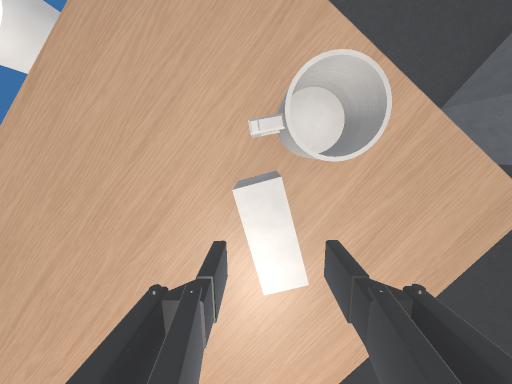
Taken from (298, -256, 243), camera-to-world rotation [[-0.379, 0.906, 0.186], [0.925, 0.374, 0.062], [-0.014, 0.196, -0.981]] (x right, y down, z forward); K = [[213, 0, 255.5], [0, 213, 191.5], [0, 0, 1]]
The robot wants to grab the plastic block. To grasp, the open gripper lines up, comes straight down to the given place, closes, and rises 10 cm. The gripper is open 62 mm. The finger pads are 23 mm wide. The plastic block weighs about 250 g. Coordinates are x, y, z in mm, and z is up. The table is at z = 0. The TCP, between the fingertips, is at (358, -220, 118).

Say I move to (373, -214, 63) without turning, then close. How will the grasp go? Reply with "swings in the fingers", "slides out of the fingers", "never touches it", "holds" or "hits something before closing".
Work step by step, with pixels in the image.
Open fingertips: (236, 245) and (304, 245)
Their height above the table: 63 mm
Way in: clear.
Between the pads: nothing. They close 7 mm short of it.
Answer: never touches it

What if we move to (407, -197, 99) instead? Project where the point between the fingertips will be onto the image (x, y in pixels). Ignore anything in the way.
(275, 310)

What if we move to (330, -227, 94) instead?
(279, 206)
